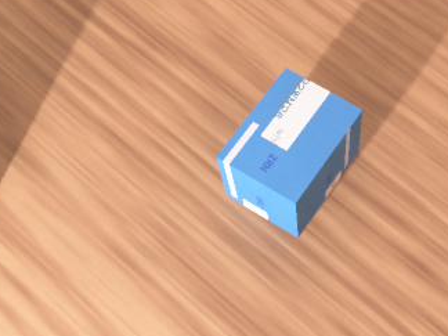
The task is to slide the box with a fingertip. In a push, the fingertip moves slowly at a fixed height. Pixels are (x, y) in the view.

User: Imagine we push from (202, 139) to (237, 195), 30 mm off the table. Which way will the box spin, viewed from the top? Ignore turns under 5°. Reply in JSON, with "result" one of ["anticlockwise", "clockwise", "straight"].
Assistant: {"result": "anticlockwise"}
